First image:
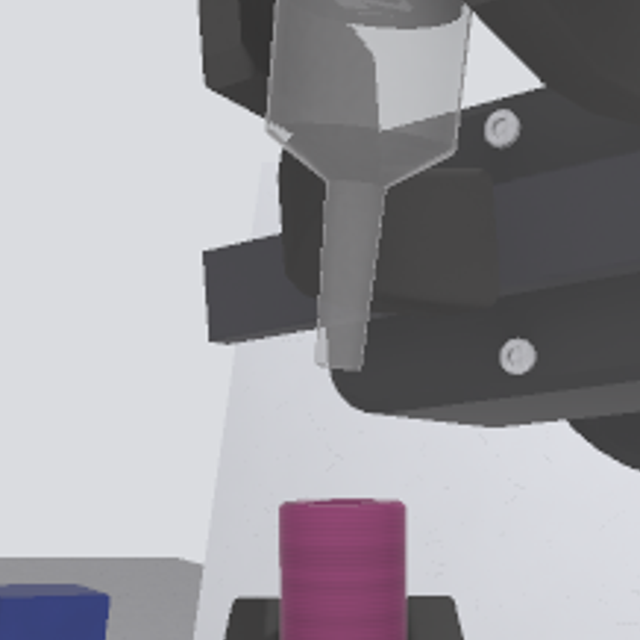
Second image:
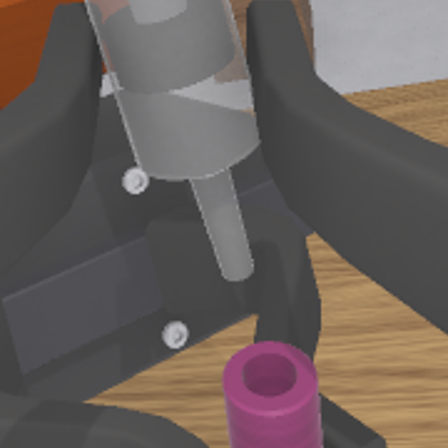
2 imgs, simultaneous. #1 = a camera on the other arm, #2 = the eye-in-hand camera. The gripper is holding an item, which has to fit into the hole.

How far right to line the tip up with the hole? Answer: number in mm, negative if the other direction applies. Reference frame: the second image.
2.3
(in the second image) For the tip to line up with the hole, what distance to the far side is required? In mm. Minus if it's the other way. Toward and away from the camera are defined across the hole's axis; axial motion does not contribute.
-4.4
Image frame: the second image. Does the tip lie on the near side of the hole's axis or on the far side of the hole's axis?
far side
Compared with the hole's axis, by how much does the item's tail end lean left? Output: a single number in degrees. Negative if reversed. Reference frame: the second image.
9
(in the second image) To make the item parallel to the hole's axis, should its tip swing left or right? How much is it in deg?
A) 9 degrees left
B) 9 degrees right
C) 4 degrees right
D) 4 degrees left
A
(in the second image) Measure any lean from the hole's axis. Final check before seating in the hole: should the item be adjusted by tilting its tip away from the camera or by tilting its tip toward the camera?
It should be adjusted by tilting its tip 3° away from the camera.
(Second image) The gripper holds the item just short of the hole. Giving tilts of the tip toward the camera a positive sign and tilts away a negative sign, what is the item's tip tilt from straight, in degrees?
+3°
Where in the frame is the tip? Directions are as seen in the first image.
(338, 367)
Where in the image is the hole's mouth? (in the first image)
(342, 501)
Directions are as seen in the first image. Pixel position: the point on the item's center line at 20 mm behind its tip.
(365, 90)
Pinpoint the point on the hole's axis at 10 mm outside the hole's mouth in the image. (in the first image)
(341, 379)
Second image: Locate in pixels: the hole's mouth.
(269, 374)
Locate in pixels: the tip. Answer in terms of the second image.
(238, 270)
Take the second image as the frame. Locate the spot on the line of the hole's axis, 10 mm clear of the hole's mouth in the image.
(262, 301)
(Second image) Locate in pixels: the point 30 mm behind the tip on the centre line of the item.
(165, 28)
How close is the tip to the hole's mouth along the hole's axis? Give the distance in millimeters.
10.6 mm
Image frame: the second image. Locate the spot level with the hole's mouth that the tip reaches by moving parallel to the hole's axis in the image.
(246, 346)
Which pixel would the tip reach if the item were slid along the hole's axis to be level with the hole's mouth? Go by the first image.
(339, 505)
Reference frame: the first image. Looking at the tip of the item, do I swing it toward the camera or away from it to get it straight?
Toward
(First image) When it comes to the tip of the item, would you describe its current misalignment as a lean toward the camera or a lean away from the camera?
Away
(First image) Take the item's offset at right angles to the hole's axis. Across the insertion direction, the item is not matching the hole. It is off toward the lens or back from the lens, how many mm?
Toward the lens, 4.9 mm.
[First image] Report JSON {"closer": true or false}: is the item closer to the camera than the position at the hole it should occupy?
{"closer": true}
